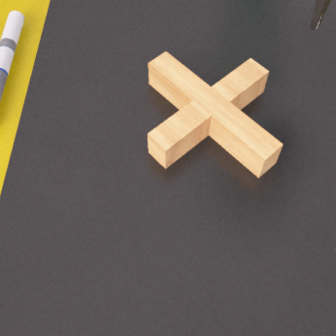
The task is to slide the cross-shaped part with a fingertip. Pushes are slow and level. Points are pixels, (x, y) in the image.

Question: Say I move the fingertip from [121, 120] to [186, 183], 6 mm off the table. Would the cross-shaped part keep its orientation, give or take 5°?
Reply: No.
